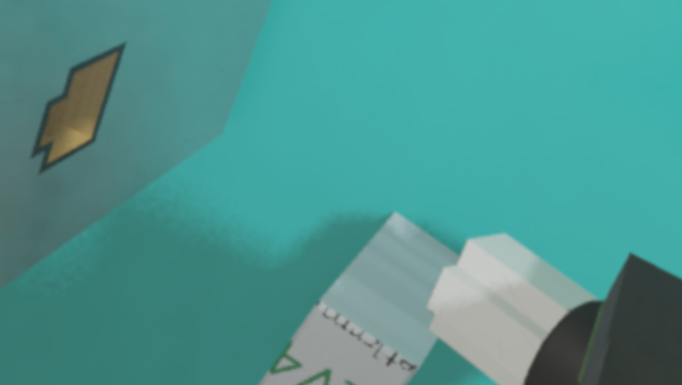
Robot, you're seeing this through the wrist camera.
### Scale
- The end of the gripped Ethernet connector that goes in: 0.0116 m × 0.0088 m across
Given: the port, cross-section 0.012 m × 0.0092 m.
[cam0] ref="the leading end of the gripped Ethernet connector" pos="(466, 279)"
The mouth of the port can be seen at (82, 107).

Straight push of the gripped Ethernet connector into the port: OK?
Not yet. Swing the gripped Ethernet connector's rear end 9° toward the top of the picture and 26° away from the viewer, pivoting on its tip. Twist it 11° anticlockwise, as seen from its rear end. Shift the gripped Ethernet connector 2 mm toward the bottom of the picture and 2 mm toward the viewer. Then guide it straight in.
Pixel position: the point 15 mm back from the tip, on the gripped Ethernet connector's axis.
(563, 351)
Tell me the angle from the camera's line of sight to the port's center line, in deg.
67°
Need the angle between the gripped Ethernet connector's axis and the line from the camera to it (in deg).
62°
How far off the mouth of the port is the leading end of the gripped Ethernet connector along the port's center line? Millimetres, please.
45 mm
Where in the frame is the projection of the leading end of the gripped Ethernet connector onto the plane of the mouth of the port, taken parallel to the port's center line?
(102, 96)
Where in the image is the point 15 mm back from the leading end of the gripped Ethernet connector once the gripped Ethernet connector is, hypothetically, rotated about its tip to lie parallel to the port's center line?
(582, 337)
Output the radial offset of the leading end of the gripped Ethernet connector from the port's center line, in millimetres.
3 mm
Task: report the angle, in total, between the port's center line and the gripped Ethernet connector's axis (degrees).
27°
